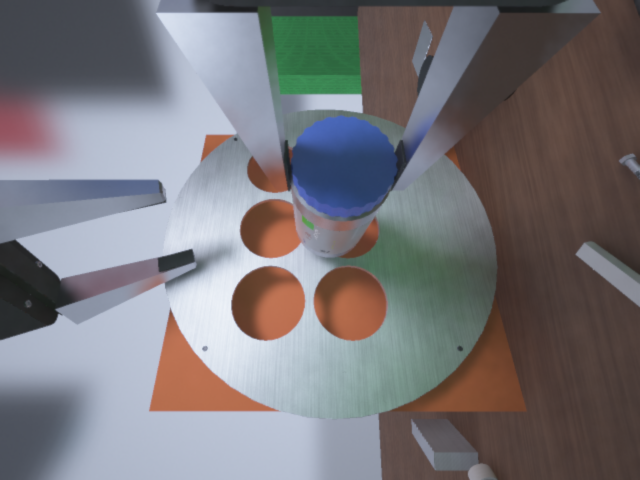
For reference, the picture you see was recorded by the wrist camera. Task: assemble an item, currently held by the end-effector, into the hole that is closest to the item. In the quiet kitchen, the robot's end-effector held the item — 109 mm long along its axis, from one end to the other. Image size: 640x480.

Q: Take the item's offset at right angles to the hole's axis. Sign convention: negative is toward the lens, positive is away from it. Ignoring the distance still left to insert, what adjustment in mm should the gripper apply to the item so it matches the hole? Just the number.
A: 9.1

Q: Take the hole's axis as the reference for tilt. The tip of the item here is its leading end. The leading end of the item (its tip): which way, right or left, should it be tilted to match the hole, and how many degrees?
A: Right, 2.2°

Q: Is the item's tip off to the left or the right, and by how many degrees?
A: The left, 2.2°

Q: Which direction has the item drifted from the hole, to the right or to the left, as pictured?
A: It has drifted to the left.

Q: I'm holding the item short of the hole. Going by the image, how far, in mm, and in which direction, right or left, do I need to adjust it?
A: 16.4 mm, right

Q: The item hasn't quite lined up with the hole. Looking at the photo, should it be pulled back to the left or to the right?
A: It should be pulled back to the right.

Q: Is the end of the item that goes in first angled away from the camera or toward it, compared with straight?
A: away

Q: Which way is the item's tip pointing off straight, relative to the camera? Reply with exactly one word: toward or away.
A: away
